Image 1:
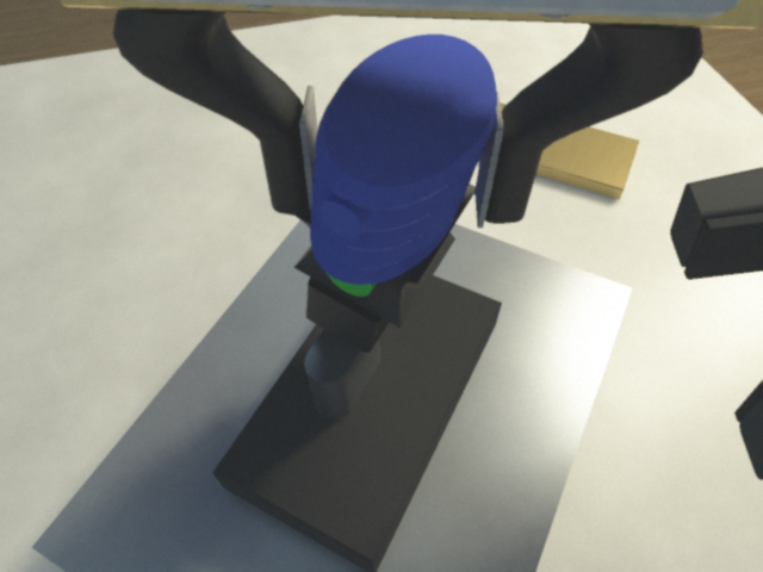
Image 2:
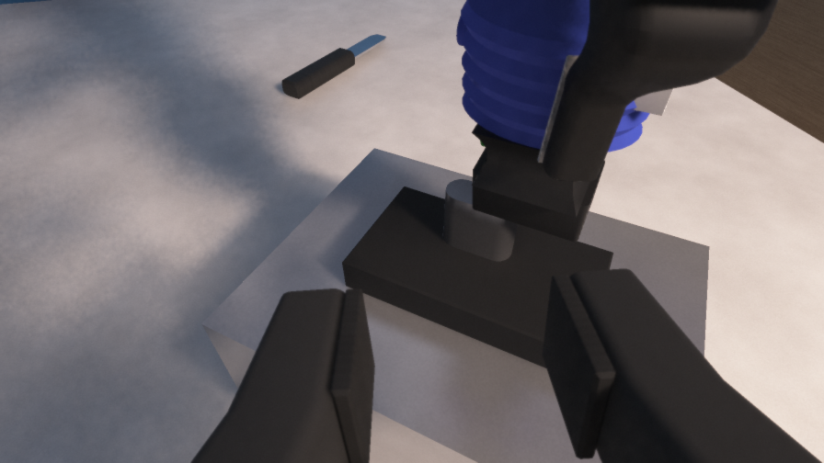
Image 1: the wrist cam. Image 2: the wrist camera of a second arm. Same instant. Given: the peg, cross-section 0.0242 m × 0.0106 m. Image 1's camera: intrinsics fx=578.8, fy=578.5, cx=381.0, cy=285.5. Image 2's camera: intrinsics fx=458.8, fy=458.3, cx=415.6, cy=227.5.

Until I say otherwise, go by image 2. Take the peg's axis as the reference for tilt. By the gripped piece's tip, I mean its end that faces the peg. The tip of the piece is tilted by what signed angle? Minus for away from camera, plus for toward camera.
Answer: -10.1°
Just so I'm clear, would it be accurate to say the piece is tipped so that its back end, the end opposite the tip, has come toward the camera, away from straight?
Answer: Yes
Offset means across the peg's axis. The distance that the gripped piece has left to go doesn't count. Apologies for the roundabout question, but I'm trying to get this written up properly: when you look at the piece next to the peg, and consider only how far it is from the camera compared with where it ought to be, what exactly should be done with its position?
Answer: Move it farther from the camera
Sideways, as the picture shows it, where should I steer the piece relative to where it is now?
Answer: Further left
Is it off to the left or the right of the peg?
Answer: right
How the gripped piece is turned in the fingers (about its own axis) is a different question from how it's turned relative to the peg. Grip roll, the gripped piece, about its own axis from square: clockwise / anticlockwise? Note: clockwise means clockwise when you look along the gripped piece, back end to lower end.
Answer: clockwise
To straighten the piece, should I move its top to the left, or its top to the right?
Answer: Top to the right
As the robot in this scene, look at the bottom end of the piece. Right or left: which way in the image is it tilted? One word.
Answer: right
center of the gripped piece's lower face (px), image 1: [368, 287]
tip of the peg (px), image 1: [342, 338]
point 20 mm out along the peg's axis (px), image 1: [336, 288]
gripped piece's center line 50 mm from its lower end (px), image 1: [404, 143]
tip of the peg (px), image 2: [483, 196]
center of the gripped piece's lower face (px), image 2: [531, 203]
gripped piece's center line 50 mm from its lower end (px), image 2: [557, 50]
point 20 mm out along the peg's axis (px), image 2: [491, 140]
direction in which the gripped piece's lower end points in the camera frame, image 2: [0.09, 0.60, 0.80]
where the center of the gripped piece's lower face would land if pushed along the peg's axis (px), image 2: [530, 208]
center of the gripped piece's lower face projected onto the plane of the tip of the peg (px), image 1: [369, 292]
